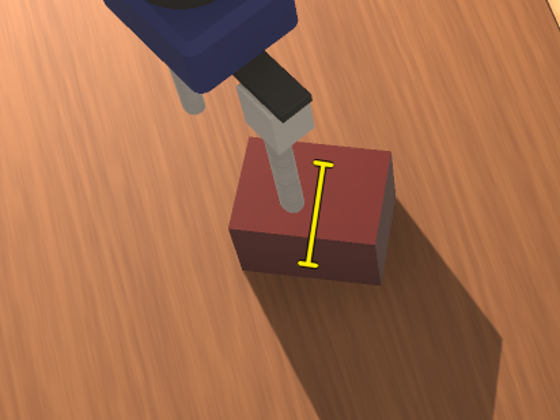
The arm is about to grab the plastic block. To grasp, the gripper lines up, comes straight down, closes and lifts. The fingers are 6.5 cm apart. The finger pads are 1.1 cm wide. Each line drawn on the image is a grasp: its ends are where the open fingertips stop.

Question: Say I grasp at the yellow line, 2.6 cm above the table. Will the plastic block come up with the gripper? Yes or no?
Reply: Yes
